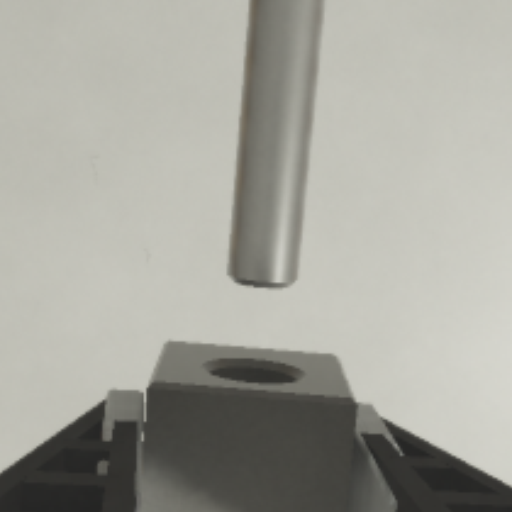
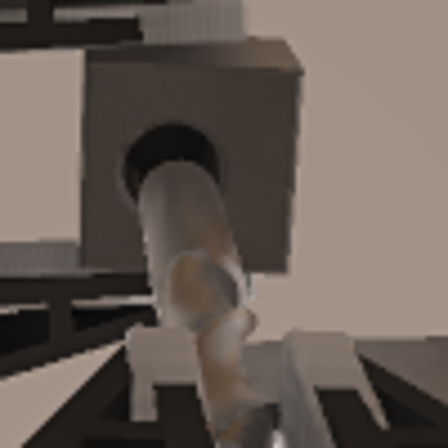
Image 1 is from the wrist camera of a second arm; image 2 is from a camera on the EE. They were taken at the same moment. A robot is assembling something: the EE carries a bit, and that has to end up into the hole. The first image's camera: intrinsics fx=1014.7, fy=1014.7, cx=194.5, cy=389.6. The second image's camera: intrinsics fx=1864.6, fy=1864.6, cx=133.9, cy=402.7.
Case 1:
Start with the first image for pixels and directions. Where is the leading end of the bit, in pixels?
x=261, y=283
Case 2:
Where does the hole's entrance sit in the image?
x=253, y=370
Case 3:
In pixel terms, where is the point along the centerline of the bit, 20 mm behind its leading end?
x=274, y=139
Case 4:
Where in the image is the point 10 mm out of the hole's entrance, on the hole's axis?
x=259, y=302
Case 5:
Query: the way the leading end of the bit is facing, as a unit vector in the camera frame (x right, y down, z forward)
[-0.07, 0.96, 0.25]
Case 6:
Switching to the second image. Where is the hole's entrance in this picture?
x=172, y=173
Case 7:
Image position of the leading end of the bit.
x=178, y=197
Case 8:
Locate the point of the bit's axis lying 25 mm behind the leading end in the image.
x=190, y=252
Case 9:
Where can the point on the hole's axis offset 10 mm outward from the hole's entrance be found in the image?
x=176, y=192
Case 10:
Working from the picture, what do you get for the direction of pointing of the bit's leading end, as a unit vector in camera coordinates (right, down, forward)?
[-0.04, -0.36, 0.93]
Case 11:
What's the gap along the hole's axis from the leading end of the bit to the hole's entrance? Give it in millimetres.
13 mm
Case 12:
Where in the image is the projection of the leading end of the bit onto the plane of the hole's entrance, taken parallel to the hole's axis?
x=172, y=173
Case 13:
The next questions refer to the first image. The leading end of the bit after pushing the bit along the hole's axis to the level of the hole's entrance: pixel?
x=253, y=370
